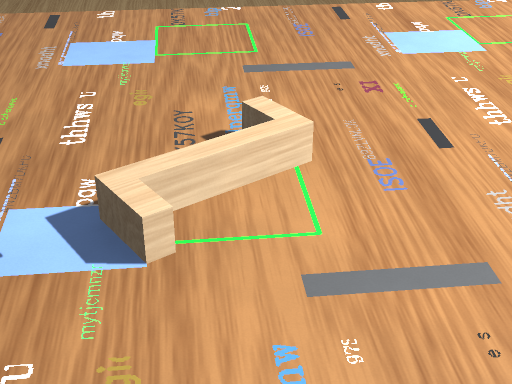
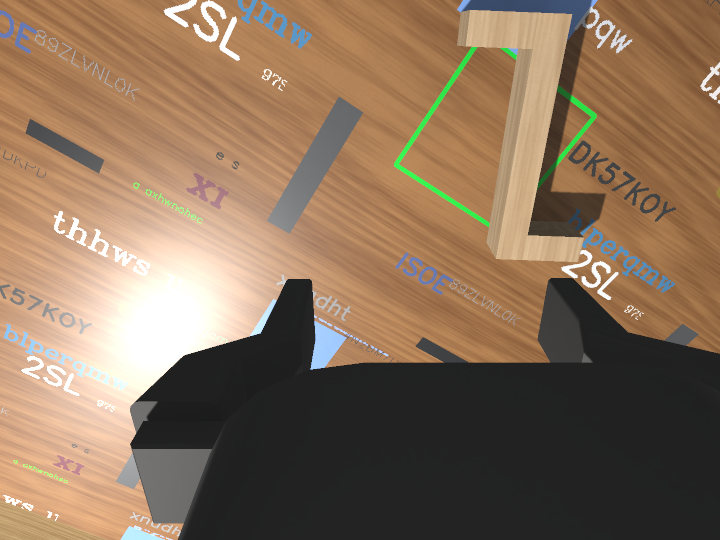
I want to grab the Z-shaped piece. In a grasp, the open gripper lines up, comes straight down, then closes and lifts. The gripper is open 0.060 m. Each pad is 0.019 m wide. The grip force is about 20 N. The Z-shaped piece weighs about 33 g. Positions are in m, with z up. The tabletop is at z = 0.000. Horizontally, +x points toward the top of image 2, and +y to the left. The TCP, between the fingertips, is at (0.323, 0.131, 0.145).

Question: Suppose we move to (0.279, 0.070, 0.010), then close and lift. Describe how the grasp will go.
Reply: A finger hits the Z-shaped piece on the way in.

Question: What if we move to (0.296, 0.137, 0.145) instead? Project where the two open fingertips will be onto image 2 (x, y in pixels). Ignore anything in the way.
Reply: (299, 391) and (507, 391)

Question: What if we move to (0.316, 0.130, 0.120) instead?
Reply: (327, 290) and (518, 289)
